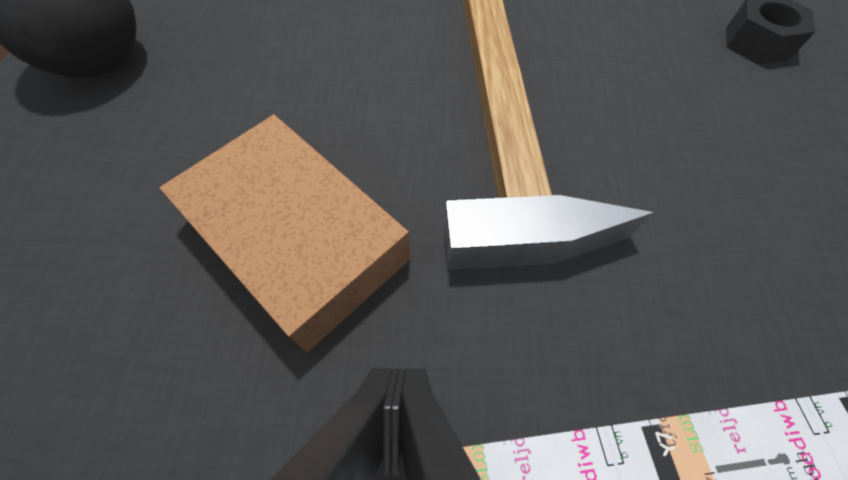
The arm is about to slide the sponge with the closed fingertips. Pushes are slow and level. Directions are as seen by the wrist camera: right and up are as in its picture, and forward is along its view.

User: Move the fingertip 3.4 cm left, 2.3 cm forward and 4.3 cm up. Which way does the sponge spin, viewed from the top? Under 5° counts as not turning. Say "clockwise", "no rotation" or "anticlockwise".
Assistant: no rotation

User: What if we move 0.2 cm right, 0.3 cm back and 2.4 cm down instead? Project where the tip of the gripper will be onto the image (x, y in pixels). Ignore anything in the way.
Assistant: [402, 464]

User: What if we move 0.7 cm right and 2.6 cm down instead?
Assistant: [416, 463]

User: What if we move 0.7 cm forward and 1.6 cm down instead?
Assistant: [399, 429]

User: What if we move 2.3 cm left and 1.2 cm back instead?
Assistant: [330, 409]
